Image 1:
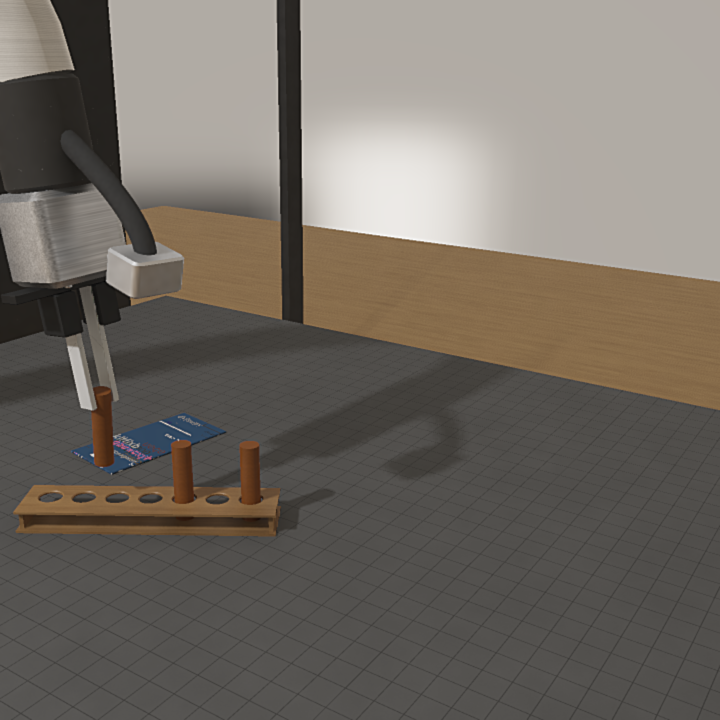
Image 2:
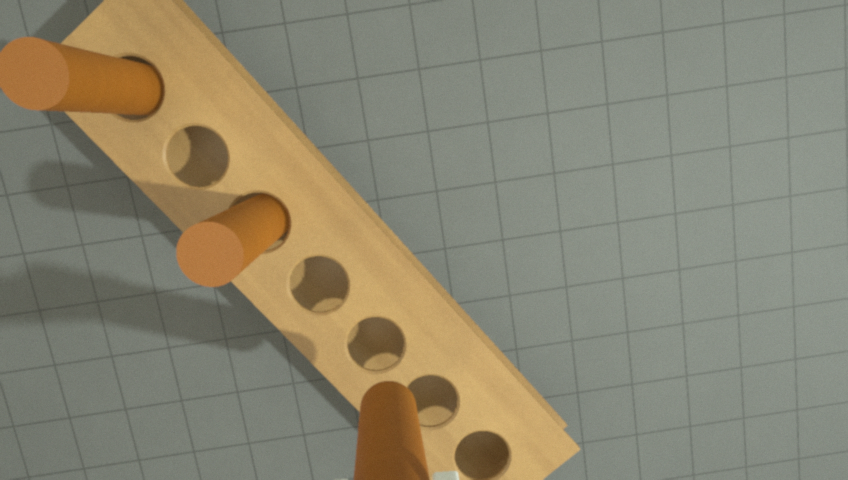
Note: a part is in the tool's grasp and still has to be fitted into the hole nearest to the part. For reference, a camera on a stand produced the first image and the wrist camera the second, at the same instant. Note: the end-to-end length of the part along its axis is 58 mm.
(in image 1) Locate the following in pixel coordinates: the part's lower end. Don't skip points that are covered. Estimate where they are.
(104, 461)
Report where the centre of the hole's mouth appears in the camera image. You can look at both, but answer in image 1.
(117, 497)
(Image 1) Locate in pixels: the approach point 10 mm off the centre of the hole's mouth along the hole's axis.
(116, 484)
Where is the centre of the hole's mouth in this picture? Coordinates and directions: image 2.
(375, 345)
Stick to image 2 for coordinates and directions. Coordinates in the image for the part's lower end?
(388, 408)
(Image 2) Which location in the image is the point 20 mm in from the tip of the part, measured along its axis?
(389, 439)
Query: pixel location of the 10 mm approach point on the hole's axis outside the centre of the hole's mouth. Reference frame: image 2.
(373, 357)
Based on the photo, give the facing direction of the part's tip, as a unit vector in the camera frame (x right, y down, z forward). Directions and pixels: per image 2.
[-0.07, -0.06, 1.00]
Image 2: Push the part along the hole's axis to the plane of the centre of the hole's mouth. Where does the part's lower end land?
(390, 364)
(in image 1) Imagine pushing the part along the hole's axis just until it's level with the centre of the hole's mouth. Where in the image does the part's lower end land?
(107, 496)
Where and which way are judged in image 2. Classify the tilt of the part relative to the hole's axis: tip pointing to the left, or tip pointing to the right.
left
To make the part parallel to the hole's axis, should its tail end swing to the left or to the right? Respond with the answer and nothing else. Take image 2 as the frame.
left
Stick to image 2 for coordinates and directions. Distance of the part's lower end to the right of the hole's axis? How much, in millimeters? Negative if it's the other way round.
5
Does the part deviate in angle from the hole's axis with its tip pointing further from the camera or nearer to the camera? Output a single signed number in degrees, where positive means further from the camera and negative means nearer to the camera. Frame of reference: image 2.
7
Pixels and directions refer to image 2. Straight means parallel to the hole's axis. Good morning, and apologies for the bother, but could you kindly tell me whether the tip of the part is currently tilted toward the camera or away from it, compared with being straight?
Away
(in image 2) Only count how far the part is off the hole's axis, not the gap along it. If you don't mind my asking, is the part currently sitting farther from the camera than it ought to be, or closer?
farther
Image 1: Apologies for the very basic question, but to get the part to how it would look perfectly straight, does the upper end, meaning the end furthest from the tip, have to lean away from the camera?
Yes
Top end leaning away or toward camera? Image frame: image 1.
toward
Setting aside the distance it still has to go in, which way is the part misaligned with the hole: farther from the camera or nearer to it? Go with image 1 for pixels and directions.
Farther
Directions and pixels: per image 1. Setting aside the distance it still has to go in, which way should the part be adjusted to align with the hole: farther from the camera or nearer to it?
Nearer
